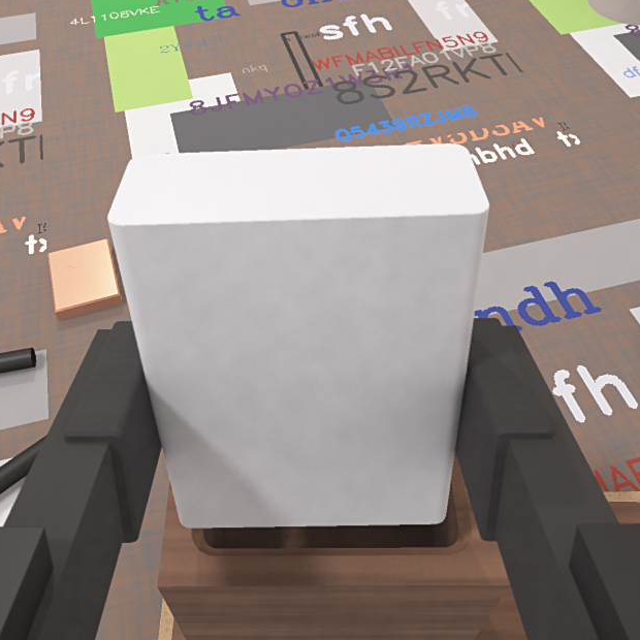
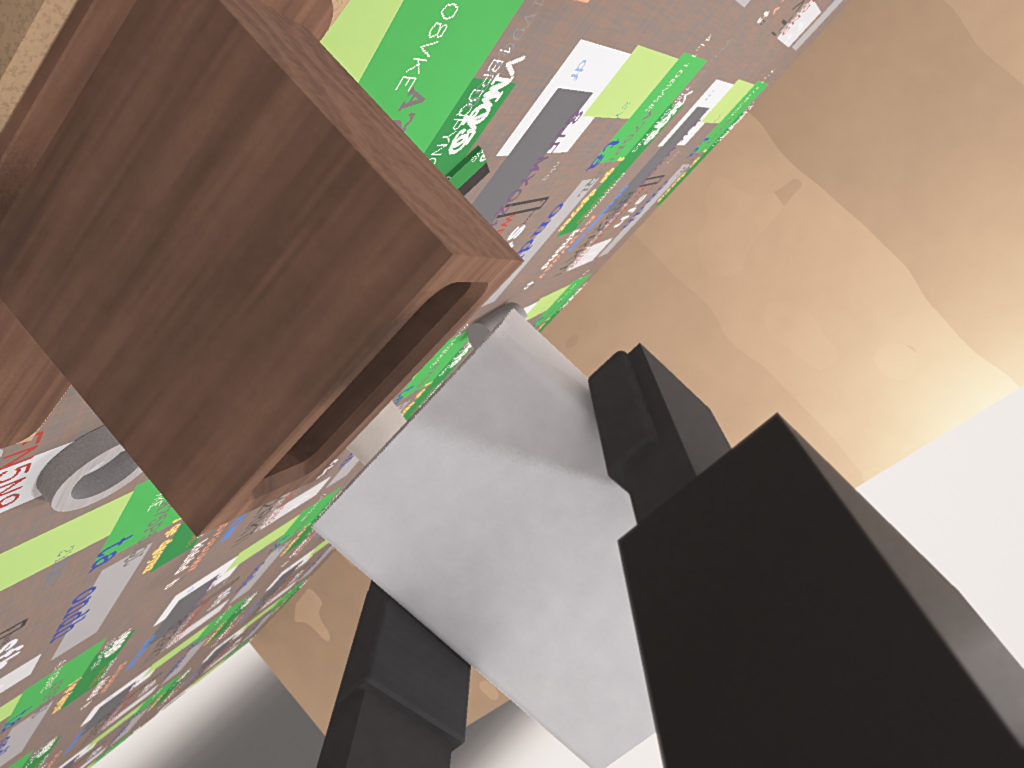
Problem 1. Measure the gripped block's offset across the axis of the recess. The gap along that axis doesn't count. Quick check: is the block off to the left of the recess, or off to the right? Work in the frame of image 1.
It's off to the left.
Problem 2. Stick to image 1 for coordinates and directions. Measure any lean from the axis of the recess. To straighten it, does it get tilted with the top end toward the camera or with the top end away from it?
Top toward
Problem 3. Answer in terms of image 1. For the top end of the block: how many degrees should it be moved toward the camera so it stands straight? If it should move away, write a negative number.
+12°
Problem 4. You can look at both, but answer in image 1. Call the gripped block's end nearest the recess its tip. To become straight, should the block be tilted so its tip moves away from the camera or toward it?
It should be tilted so its tip moves away from the camera.
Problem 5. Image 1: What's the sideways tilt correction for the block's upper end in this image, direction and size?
Right, 2°
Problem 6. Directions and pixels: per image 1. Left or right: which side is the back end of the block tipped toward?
Left
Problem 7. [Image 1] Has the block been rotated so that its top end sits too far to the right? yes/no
no
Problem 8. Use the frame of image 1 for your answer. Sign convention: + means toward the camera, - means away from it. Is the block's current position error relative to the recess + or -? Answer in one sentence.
The error is +.
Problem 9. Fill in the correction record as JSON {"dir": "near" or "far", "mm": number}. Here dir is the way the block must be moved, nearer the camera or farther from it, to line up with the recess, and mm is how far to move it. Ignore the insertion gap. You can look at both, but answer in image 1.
{"dir": "far", "mm": 1.5}
